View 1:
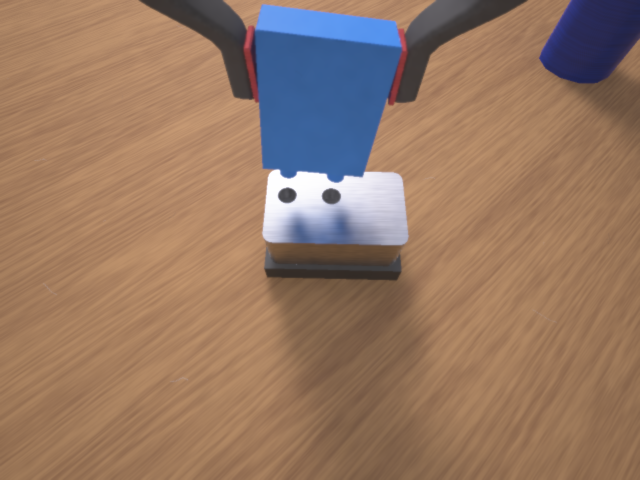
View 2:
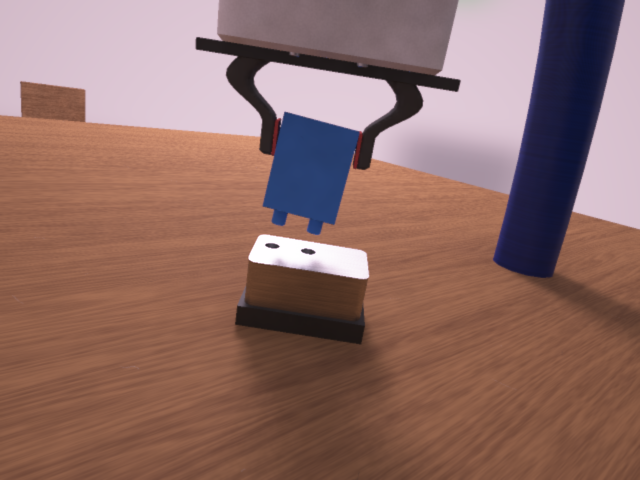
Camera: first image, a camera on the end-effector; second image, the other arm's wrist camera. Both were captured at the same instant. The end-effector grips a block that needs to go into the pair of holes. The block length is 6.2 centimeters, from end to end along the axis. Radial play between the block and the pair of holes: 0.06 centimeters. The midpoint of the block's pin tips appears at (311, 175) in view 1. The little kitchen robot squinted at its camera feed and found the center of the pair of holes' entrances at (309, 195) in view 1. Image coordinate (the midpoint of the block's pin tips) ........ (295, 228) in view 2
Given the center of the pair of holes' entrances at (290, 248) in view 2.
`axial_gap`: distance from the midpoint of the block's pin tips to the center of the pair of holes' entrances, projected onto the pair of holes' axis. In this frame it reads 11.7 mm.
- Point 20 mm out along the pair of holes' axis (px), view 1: (308, 169)
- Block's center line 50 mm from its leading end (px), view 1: (325, 66)
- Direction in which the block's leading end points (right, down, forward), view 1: [-0.11, 0.54, 0.83]
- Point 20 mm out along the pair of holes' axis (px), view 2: (294, 216)
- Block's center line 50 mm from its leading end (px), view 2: (317, 143)
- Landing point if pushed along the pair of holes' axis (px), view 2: (293, 246)
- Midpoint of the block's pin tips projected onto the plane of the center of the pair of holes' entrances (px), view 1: (312, 189)
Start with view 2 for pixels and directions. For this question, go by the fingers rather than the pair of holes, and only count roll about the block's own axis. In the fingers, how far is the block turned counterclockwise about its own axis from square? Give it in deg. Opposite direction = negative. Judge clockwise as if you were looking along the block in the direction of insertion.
0.4
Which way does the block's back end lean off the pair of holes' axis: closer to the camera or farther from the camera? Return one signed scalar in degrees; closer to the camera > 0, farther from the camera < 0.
-7.7
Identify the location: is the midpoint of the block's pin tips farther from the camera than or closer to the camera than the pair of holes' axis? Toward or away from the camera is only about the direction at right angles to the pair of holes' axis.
Farther
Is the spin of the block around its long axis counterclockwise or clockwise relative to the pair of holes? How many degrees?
0.0°
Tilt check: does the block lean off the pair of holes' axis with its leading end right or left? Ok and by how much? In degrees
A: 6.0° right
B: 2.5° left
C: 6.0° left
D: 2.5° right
C
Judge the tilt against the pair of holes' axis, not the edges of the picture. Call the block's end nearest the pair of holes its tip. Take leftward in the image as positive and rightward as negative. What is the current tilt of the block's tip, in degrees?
6.0°
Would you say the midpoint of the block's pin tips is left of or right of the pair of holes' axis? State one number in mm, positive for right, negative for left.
2
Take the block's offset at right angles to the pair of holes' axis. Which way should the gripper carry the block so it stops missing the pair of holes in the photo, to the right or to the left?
It should carry it to the left.
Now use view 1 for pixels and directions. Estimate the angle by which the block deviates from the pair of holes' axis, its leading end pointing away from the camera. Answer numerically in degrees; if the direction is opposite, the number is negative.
-7.6
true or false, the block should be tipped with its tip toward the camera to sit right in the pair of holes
false
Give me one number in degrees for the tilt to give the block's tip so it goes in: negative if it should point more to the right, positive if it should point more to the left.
-6.1°
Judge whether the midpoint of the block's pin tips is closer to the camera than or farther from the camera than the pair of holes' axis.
Farther
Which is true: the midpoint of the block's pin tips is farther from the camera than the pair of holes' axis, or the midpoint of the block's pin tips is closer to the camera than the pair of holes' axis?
Farther
